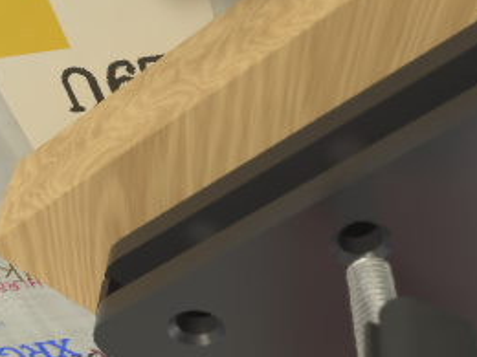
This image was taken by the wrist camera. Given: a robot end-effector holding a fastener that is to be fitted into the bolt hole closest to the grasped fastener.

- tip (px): (368, 271)
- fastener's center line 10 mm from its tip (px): (374, 306)
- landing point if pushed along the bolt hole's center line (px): (364, 246)
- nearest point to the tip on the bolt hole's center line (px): (366, 269)

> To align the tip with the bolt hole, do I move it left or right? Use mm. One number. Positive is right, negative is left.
-0.5
